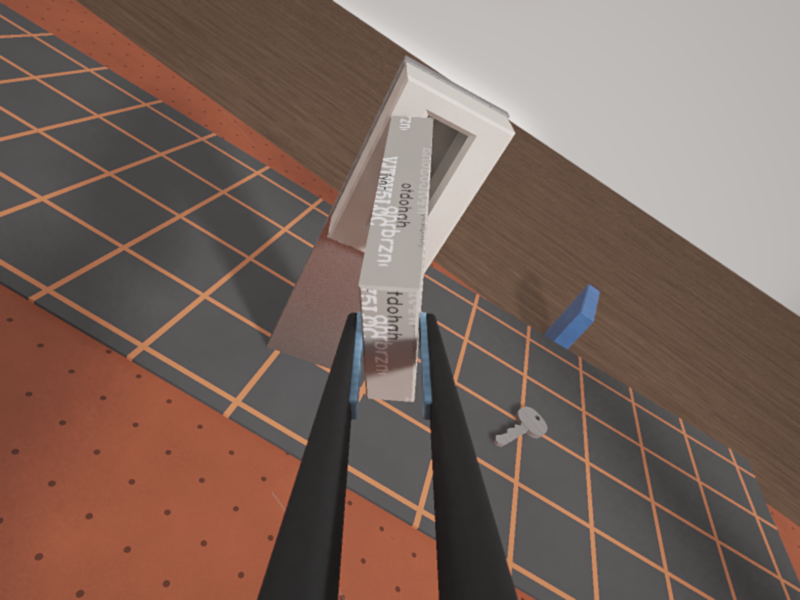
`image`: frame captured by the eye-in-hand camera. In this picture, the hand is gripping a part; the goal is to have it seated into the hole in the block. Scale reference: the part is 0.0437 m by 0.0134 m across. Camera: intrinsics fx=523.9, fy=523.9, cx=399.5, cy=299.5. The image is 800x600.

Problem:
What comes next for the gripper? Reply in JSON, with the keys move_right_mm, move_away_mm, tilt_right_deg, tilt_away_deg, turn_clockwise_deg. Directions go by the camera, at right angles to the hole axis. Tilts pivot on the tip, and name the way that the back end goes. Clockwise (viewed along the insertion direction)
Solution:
{"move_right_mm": 1.8, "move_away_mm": 5.5, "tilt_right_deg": 6, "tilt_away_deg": -8, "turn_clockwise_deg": 26}
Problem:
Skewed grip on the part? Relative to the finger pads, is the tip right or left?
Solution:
Right
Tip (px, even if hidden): (410,174)
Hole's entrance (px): (416,184)
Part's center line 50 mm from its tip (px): (399,271)
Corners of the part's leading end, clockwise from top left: (393,116), (431,118), (425,224), (393,222)
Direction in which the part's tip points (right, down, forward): [0.08, -0.72, 0.69]
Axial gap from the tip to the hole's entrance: 3.9 mm
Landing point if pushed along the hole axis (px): (410,170)
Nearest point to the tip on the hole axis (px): (417,189)
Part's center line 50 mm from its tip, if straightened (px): (414,249)
